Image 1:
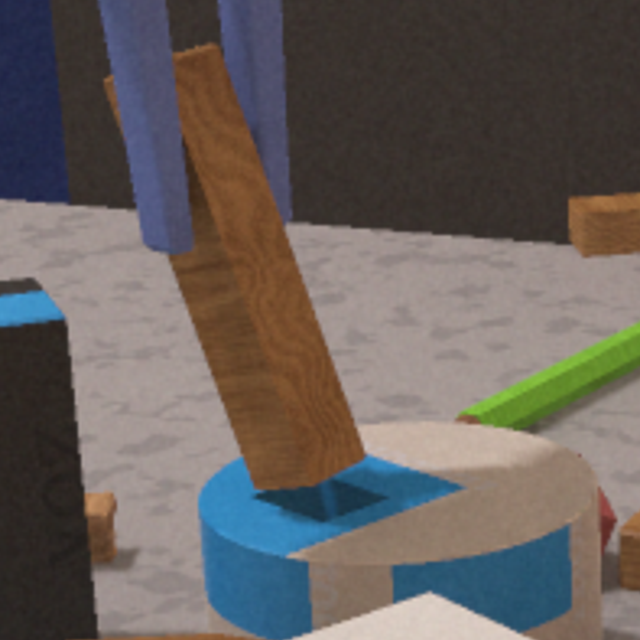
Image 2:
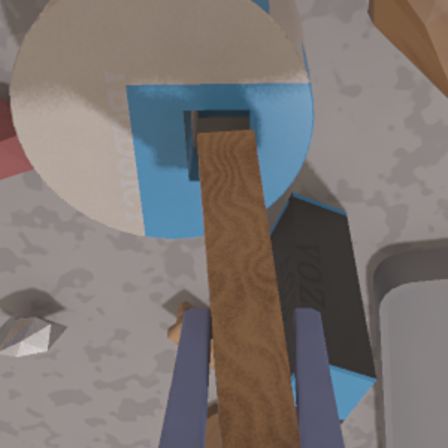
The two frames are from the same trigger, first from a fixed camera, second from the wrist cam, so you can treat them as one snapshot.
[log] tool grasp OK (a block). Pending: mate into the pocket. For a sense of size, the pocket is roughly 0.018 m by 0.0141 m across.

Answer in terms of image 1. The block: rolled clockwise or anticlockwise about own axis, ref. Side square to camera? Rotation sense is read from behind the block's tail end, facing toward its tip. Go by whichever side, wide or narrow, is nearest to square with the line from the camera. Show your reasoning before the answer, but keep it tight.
Across its tip, its midline runs from x=287, y=488 to x=336, y=464
Square to the camera, that would run from x=280, y=487 to x=342, y=465
So it's rolled about 34° anticlockwise
Answer: Anticlockwise
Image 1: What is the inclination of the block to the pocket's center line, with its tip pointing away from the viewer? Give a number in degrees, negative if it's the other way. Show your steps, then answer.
If it were straight, the block would be seen about 70° from end-on
It's seen about 80° from end-on
Its tail end leans 80 - 70 = 10° away from the viewer, so its tip points toward the viewer
Answer: -10
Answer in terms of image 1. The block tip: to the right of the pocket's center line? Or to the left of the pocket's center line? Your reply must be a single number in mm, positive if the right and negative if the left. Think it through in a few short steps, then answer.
Tip at x=311, y=476, pocket at x=319, y=497
Gap along the axis ≈ 4.3 mm
Pushed straight in, it lands at x=313, y=501
Its miss has a component of 6.3 px to the left
Scale that way ≈ 6.31 px/mm
Offset = 6.3 / 6.31 = 1.0 mm
Answer: -1.0
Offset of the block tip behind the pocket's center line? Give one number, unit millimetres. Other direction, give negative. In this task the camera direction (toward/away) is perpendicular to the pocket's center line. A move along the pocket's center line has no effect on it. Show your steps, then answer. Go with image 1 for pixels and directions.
Image 1: tip at x=311, y=476, pocket at x=319, y=497
Image 2: tip at x=225, y=154, pocket at x=218, y=146
Let g be the gap along the axis, d the offset away from image 1's camera, and s the offset to the right in image 1
s ≈ -1.0 mm
In image 1 it looks 3.4 mm out along the axis: 0.94 g + 0.35 d = 3.4
In image 2 it looks 1.7 mm across the axis (right is positive): -0.54 d - 0.84 s = 1.7
Solving: g = 4.2 mm, d = -1.6 mm
Answer: -1.6
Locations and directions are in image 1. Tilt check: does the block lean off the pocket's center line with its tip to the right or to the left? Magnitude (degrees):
16 degrees right
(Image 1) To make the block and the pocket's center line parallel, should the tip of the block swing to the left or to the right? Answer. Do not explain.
Left
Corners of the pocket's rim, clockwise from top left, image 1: x=248, y=496, x=315, y=472, x=390, y=497, x=323, y=522
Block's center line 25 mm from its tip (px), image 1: x=257, y=328
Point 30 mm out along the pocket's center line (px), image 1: x=307, y=317
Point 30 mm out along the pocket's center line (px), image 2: x=211, y=229
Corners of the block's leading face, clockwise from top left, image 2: x=200, y=133, x=250, y=129, x=249, y=173, x=202, y=177
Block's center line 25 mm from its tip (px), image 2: x=236, y=251
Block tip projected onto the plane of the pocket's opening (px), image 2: x=226, y=144
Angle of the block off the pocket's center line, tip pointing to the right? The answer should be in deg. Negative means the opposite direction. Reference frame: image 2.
-8
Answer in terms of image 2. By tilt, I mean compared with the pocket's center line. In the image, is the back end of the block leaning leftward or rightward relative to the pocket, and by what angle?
Rightward, 8°
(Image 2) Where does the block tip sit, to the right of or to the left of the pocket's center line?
Right
